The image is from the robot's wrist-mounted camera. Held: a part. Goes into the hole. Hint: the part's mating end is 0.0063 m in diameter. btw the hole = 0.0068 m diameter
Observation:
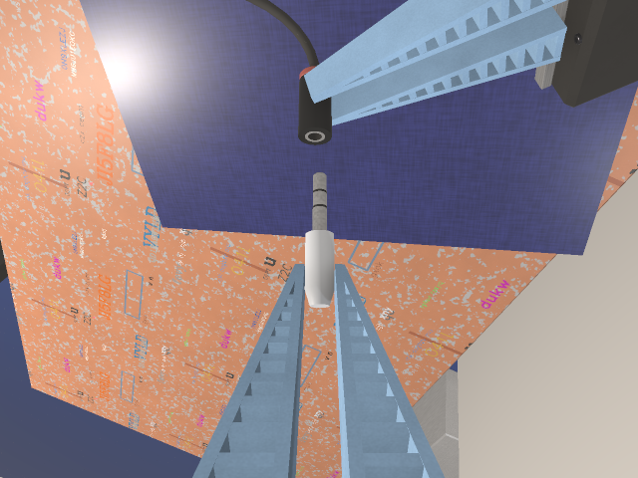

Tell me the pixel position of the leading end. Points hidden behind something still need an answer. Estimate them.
(319, 174)
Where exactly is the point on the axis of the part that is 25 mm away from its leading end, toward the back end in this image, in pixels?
(319, 224)
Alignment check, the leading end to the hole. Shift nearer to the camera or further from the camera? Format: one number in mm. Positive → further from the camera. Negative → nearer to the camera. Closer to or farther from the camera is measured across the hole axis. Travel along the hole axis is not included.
1
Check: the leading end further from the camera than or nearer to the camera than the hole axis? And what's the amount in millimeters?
1 mm nearer
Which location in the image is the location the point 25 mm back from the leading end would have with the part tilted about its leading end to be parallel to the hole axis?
(319, 225)
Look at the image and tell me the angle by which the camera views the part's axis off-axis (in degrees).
62
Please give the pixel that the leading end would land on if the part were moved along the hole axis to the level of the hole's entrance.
(320, 135)
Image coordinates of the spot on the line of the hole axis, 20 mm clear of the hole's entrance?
(314, 174)
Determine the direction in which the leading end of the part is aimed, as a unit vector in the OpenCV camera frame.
[0.00, -0.94, 0.34]
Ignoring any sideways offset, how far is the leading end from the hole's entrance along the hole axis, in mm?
21 mm
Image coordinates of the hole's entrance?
(314, 136)
